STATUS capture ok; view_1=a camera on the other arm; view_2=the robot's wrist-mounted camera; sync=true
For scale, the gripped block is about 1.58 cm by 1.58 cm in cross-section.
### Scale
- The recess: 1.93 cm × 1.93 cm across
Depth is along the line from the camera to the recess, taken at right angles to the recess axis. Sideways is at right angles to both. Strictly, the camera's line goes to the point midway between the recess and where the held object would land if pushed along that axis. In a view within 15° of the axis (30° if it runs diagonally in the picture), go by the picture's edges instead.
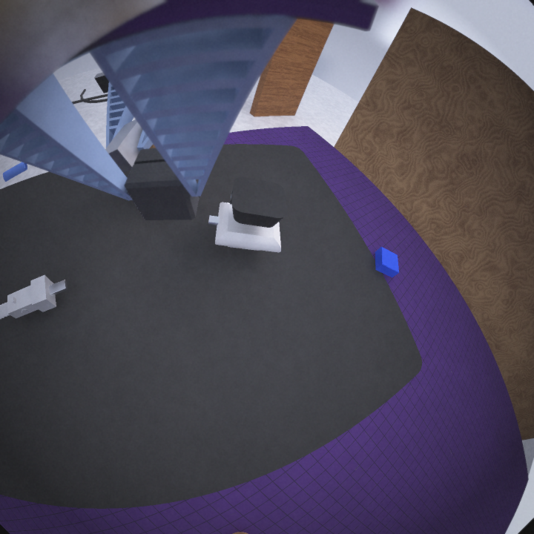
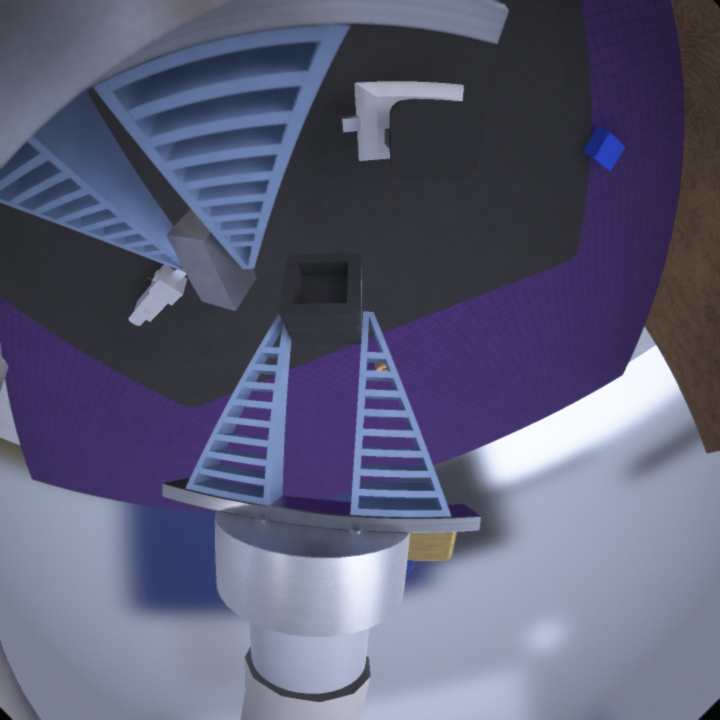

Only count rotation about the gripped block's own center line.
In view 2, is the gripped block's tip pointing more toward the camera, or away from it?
away

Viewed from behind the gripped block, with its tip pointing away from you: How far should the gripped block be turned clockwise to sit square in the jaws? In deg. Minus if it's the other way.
-18

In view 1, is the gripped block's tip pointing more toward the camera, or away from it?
toward

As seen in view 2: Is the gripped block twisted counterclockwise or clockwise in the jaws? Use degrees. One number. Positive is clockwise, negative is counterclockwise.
+18
